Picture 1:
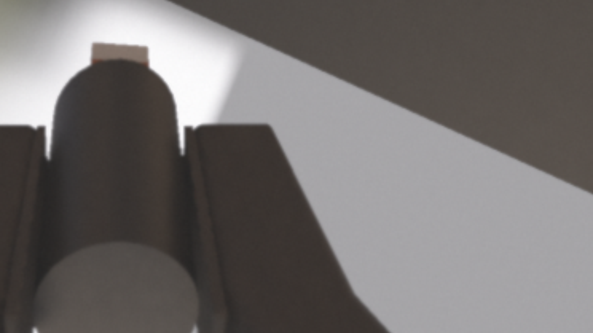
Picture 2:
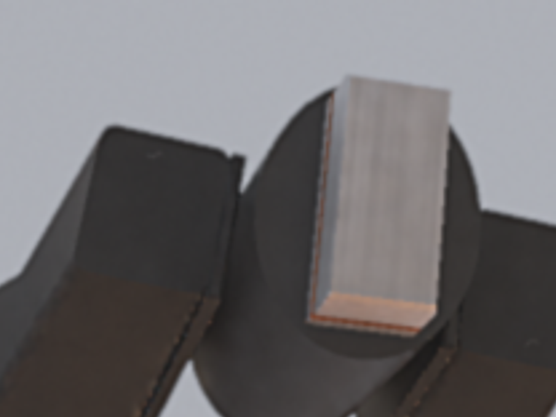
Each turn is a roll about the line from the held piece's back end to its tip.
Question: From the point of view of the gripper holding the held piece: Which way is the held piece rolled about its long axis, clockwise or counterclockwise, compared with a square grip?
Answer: clockwise
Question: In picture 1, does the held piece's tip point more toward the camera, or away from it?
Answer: away
